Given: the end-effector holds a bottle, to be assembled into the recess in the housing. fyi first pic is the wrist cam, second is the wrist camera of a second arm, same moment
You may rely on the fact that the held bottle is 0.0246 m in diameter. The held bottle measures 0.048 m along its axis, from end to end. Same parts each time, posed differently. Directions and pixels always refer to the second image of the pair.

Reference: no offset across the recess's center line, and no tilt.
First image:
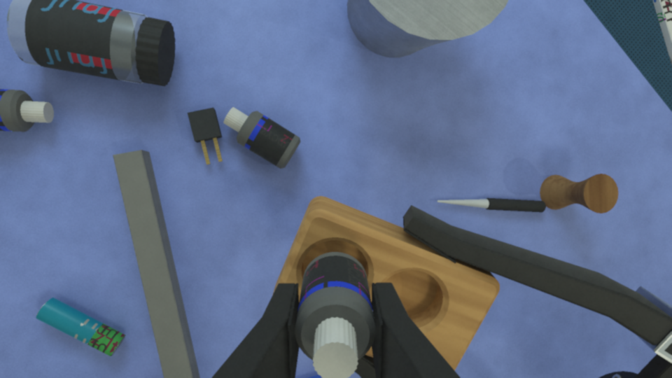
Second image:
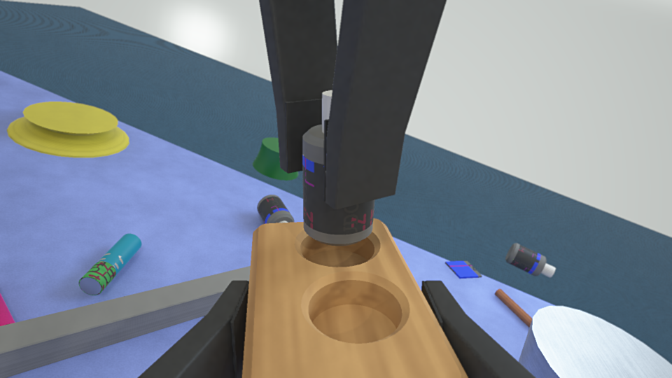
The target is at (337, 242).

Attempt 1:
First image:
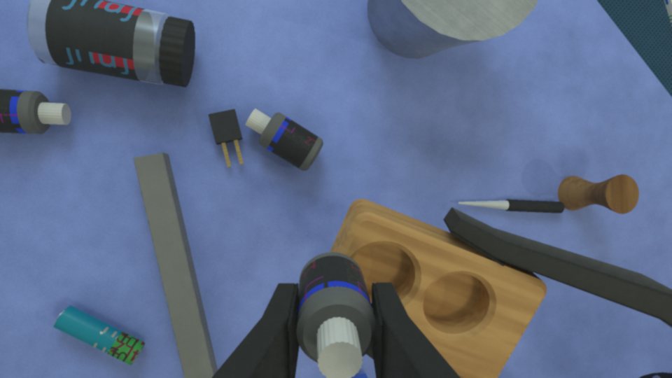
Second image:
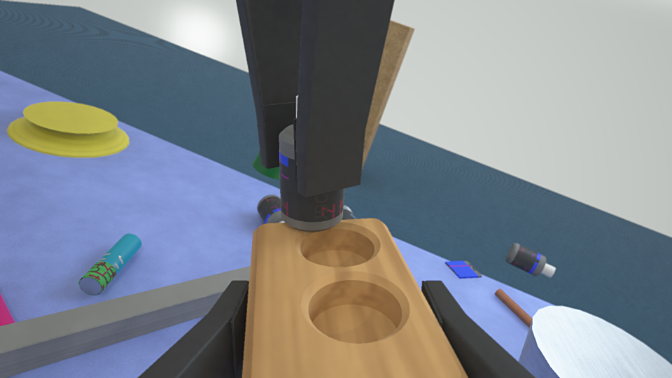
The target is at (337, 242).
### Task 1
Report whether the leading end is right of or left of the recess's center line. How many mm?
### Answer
10 mm left

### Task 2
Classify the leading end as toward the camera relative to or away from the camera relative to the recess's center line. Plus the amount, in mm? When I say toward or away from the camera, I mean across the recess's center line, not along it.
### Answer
17 mm away

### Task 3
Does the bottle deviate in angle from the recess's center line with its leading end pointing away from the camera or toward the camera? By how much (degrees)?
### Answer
2° away
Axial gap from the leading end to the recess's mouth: 0 mm

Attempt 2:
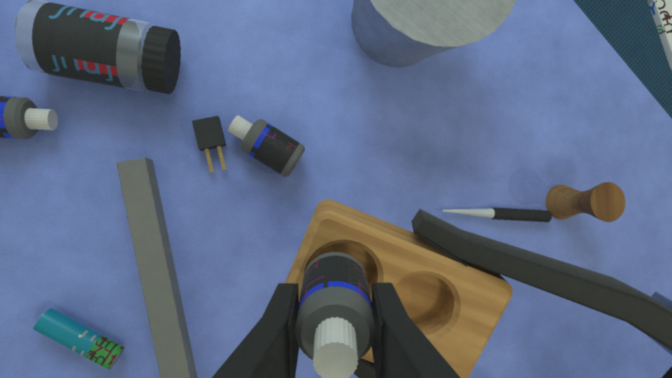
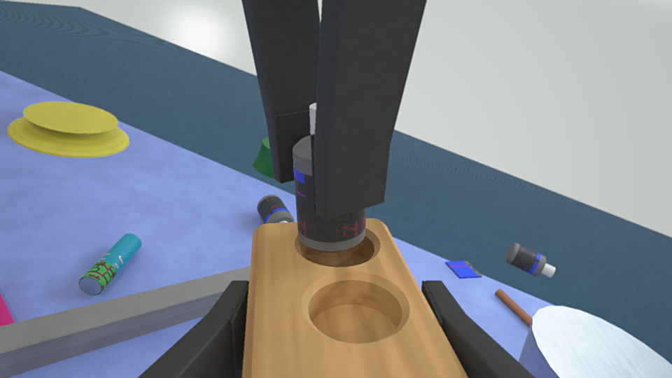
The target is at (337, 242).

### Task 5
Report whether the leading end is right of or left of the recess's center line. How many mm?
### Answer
2 mm left

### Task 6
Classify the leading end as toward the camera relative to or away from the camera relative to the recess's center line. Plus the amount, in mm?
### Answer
3 mm away

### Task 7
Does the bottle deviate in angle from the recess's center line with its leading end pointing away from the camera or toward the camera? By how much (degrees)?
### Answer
1° away
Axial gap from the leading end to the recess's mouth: 1 mm

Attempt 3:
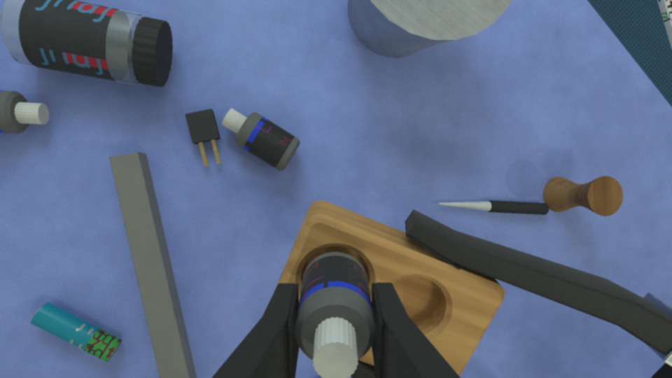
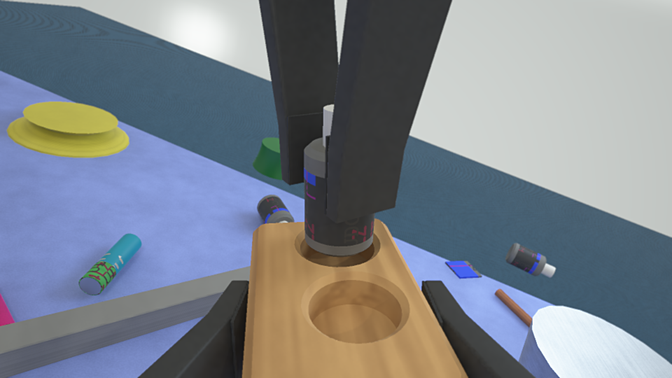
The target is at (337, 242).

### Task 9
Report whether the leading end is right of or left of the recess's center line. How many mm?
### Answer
0 mm

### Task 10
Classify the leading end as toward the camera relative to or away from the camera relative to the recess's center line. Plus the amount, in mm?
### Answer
0 mm

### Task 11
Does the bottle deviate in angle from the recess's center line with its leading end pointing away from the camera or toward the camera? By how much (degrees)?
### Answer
0°
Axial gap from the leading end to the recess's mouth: 0 mm

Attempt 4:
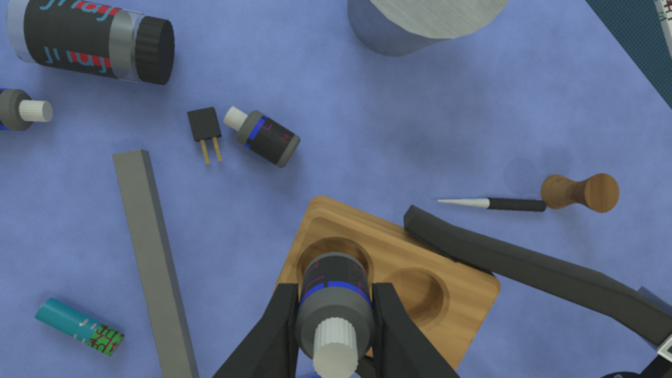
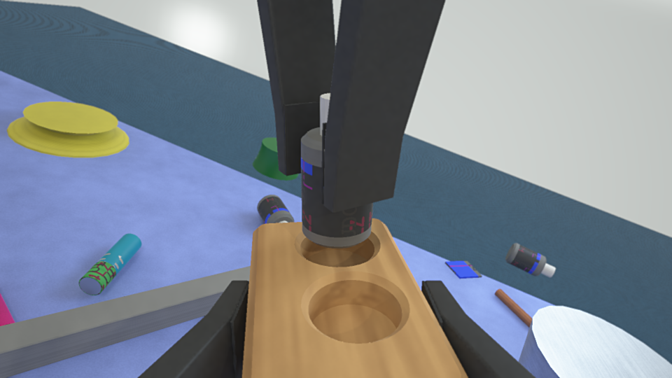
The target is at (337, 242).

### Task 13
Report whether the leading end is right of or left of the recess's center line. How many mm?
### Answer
0 mm

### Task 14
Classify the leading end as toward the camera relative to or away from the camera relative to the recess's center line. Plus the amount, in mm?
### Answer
0 mm

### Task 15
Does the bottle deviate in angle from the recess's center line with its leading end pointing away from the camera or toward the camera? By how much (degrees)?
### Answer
0°
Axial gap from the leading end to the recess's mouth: 4 mm

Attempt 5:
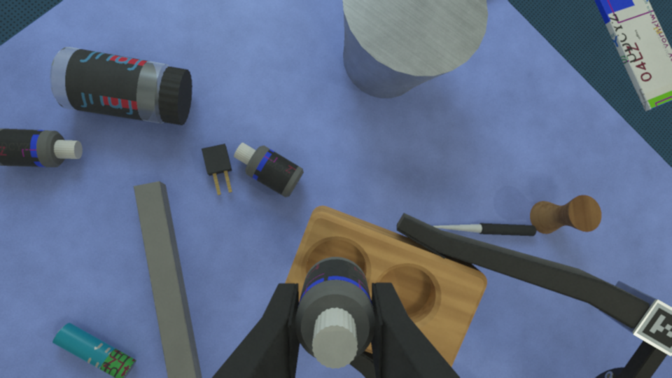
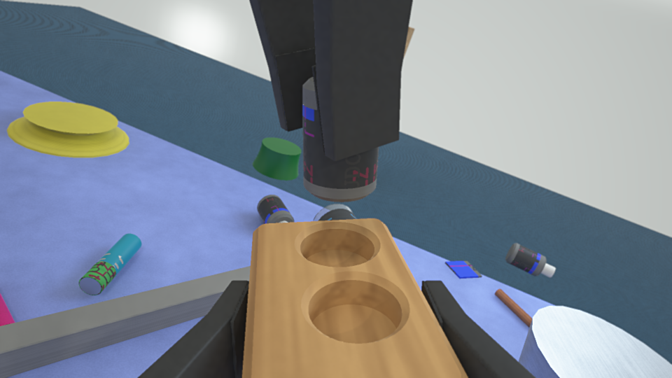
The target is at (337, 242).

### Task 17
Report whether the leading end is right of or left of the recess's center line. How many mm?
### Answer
0 mm

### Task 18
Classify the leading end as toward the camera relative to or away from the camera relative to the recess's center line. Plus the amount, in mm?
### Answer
0 mm

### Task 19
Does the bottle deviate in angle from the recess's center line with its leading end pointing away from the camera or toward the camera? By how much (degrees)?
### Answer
0°
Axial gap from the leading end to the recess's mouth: 21 mm
